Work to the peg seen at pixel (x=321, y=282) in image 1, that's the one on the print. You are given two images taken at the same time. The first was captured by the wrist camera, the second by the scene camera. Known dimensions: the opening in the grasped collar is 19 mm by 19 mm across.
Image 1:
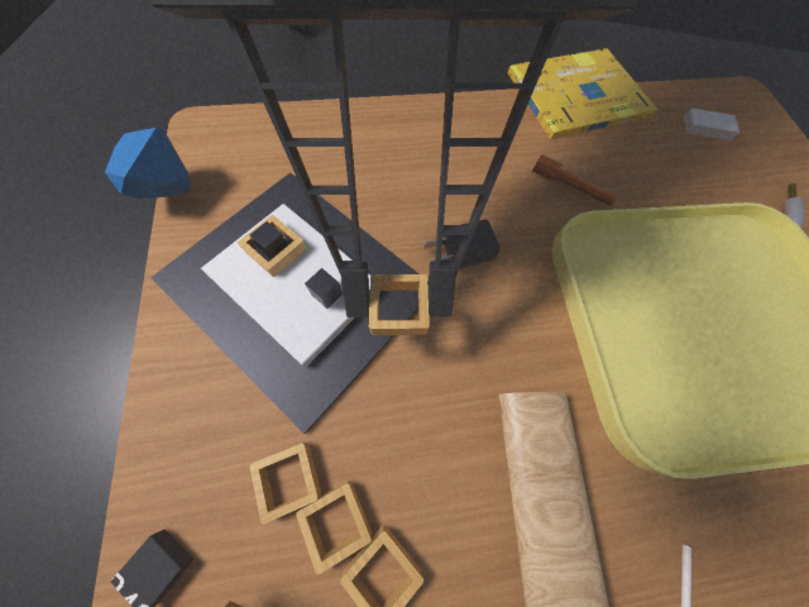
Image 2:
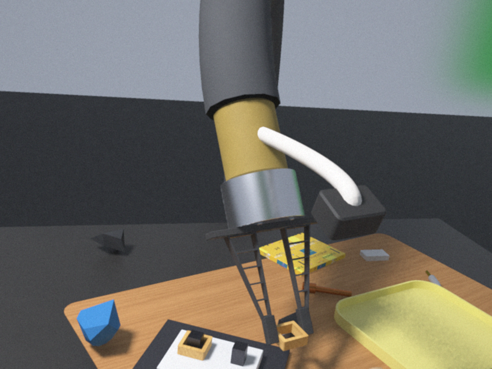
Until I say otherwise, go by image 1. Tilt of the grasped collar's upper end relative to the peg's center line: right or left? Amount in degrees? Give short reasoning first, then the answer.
Bottom at [399, 308]
10 mm back along its center line: [398, 300]
If it were straight, that would be at [399, 301]
The difference has a component of 0.7 px left
At about 2.22 px/mm, that's 0.7 / 2.22 = 0.3 mm
Its upper end leans asin(0.3 / 10) = 2° that way, so its bottom points right
So: Left, 2°
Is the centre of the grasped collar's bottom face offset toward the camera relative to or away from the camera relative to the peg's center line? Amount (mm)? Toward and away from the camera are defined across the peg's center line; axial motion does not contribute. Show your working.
Image 1: bottom at [399, 308], peg at [321, 282]
Image 2: bottom at [288, 340], peg at [240, 345]
Let g be the gap along the axis, d the offset away from image 1's camera, and s the offset to the right in image 1
s ≈ 34.3 mm
In image 1 it looks -26.0 mm out along the axis: 0.46 g + 0.87 d - 0.2 s = -26.0
In image 2 it looks 10.9 mm out along the axis: 0.81 g + 0.41 d + 0.42 s = 10.9
Solving: g = 9.3 mm, d = -26.9 mm
So: Toward, 26.9 mm
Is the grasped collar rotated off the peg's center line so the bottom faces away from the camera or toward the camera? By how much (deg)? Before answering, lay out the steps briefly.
Bottom at [399, 308]
10 mm back along its center line: [398, 300]
If it were straight, that would be at [399, 301]
The difference has a component of 0.9 px away from the camera
At about 2.1 px/mm, that's 0.9 / 2.1 = 0.4 mm
Its upper end leans asin(0.4 / 10) = 2° that way, so its bottom points toward the camera
So: Toward, 2°
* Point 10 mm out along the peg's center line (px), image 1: [317, 274]
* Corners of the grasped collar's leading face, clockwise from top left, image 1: [372, 283], [425, 283], [427, 334], [370, 335]
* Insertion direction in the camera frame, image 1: [-0.05, 0.35, 0.93]
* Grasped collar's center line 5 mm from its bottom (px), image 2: [288, 335]
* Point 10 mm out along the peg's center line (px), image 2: [241, 336]
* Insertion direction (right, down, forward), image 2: [-0.11, 0.94, 0.33]
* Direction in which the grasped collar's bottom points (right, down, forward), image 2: [-0.06, 0.95, 0.32]
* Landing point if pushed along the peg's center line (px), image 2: [286, 348]
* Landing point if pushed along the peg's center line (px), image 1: [398, 314]
